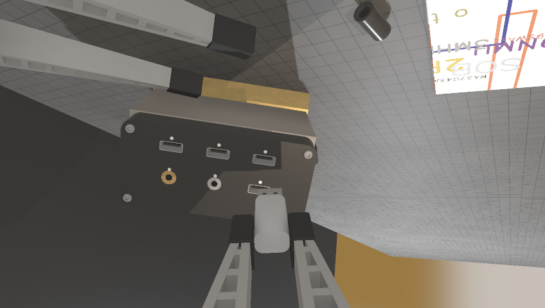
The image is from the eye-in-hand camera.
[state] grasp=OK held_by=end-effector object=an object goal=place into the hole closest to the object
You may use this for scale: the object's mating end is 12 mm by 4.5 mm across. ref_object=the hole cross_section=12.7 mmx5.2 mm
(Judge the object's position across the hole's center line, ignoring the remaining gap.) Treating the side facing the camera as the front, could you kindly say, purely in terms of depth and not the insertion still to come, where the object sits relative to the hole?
Behind it

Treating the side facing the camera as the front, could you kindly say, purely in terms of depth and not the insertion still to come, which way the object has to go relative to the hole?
Toward the front

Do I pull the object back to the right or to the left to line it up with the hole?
left

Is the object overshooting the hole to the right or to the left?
right

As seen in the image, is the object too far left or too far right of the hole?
Too far right

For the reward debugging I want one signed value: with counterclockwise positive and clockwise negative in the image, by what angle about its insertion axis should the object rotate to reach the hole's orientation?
-11°
